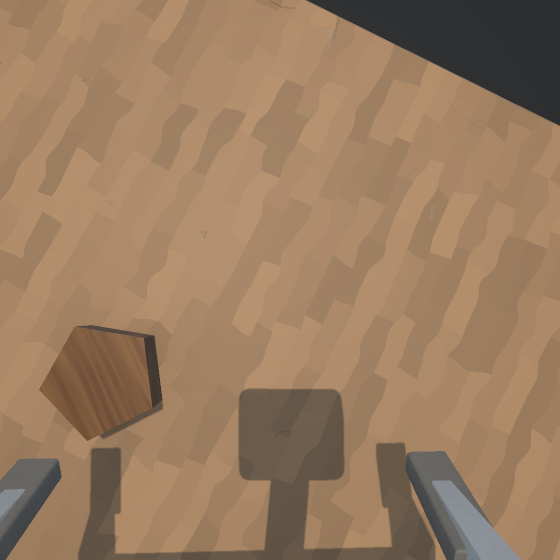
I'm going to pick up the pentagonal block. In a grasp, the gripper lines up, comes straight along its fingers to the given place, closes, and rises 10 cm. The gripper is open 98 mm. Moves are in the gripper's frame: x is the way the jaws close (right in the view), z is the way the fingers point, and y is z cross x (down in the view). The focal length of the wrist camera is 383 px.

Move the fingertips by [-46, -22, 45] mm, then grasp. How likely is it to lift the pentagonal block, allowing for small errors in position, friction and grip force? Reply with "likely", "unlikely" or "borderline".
borderline

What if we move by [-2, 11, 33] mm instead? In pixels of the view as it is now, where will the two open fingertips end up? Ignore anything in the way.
[107, 425] and [368, 421]

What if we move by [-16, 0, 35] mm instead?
[66, 398] and [331, 394]

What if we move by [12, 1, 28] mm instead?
[136, 410] and [410, 406]
